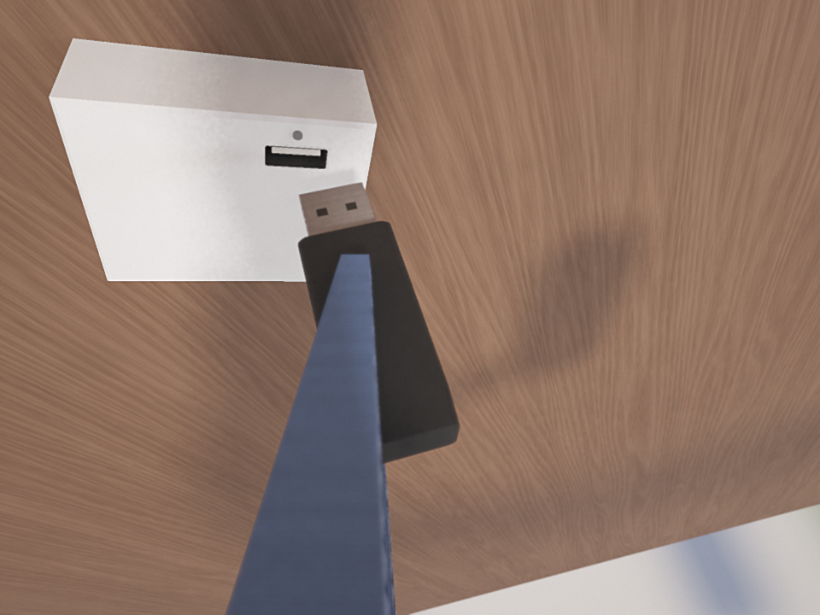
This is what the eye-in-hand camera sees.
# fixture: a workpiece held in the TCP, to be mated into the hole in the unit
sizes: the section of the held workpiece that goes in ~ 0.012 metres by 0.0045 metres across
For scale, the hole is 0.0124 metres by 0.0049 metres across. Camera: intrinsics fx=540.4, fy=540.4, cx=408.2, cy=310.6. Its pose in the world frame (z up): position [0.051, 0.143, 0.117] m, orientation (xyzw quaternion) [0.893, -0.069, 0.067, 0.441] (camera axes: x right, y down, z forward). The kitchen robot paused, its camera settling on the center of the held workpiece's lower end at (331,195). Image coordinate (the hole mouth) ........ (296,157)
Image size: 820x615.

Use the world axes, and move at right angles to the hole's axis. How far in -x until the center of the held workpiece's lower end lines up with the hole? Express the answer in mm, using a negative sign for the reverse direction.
6.0
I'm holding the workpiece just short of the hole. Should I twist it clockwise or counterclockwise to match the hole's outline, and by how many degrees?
Clockwise, 13 degrees.
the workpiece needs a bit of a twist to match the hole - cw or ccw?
cw
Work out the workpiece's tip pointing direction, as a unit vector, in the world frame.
[-0.09, 0.09, -0.99]
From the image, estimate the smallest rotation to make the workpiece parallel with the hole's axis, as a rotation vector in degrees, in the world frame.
[-5, -5, 0]
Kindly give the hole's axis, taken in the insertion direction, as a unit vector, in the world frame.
[0.00, 0.00, -1.00]
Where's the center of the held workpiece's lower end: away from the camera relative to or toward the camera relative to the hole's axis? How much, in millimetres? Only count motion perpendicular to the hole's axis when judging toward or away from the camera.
toward, 1.5 mm
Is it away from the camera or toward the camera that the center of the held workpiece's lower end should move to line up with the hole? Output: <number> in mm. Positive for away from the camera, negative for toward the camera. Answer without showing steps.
1.5
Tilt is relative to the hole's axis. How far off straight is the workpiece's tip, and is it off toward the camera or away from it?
5°, toward the camera
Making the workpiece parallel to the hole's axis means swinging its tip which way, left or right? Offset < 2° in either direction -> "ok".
right
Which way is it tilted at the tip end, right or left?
left
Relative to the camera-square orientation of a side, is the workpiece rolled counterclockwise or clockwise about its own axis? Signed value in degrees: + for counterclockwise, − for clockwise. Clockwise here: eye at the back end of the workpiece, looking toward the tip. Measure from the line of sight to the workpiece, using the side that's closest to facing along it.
-5
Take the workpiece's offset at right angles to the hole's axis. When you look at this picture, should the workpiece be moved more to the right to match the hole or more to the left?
left
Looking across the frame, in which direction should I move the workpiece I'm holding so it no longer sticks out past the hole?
To the left.
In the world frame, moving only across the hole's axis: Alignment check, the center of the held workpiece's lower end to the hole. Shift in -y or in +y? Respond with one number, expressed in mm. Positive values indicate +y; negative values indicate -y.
-0.9
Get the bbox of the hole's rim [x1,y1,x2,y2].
[264, 145, 328, 169]
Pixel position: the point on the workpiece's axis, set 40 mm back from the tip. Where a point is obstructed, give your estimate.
(386,384)
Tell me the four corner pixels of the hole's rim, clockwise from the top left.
(264,145), (328,149), (325,169), (264,165)
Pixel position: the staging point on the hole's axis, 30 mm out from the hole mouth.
(306,264)
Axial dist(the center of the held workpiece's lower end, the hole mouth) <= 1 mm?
no
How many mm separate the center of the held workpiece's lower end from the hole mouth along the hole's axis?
14.7 mm
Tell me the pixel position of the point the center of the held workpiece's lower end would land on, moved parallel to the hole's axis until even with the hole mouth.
(324,149)
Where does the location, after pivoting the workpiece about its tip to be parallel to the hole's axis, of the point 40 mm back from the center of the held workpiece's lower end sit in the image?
(358,379)
